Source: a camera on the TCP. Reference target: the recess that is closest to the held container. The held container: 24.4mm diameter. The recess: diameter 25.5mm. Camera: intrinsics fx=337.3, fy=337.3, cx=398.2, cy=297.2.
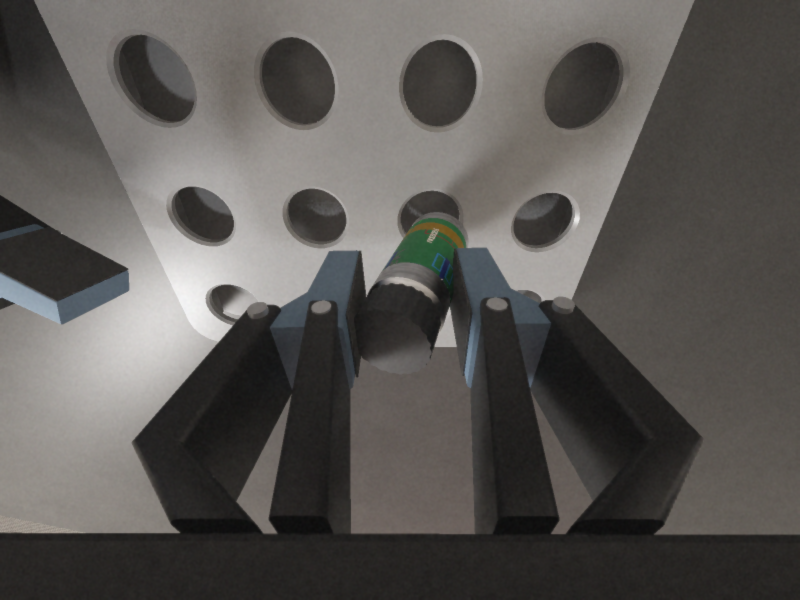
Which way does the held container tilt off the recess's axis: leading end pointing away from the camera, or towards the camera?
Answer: away
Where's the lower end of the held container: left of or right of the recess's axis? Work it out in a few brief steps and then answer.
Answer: Leading end at [439, 238], recess at [430, 221]
Gap along the axis ≈ 9.3 mm
Pushed straight in, it lands at [437, 228]
Its miss has a component of 5.8 px right
Scale that way ≈ 2.36 px/mm
Offset = 5.8 / 2.36 = 2.5 mm
Answer: right
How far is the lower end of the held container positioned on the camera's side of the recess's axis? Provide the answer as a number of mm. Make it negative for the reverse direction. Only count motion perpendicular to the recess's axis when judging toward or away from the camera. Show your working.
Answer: Leading end at [439, 238], recess at [430, 221]
Gap along the axis ≈ 9.3 mm
Pushed straight in, it lands at [437, 228]
Its miss has a component of 8.5 px away from the camera
Scale that way ≈ 2.15 px/mm
Offset = 8.5 / 2.15 = 4.0 mm
Answer: -4.0
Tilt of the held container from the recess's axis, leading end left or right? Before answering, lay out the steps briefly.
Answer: Leading end at [439, 238]
50 mm back along its center line: [403, 313]
If it were straight, that would be at [453, 319]
The difference has a component of 48.5 px left
At about 3.41 px/mm, that's 48.5 / 3.41 = 14.2 mm
Its tail end leans asin(14.2 / 50) = 16° that way, so its leading end points right
Answer: right
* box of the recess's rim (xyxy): [400, 192, 460, 247]
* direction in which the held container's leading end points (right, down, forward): [0.30, -0.58, 0.76]
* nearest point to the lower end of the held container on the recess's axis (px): [431, 231]
